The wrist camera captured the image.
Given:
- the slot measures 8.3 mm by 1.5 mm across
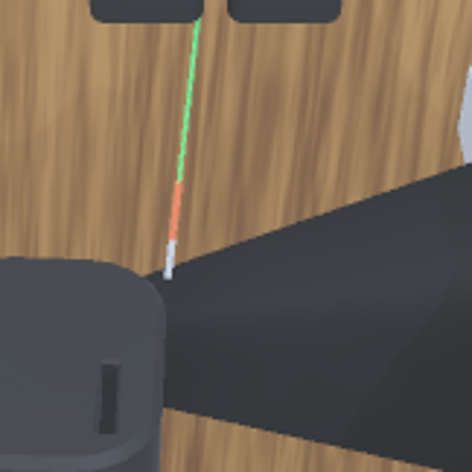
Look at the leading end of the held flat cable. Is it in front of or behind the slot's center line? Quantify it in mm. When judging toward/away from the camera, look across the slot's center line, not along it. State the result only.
behind, 6 mm
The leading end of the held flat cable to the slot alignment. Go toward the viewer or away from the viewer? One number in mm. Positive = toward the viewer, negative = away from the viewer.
6
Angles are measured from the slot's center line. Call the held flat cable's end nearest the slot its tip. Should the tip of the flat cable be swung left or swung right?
It should be swung right.
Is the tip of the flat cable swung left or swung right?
It's swung left.
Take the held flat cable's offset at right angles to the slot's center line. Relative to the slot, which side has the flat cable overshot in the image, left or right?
Right
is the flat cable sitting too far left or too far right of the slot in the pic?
too far right
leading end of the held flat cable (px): (171, 250)
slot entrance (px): (108, 395)
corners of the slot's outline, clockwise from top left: (102, 361), (119, 362), (114, 431), (96, 430)
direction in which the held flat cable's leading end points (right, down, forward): [-0.10, 0.89, 0.45]
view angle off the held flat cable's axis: 51.4°
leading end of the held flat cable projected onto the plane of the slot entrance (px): (166, 352)
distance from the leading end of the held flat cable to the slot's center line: 7 mm
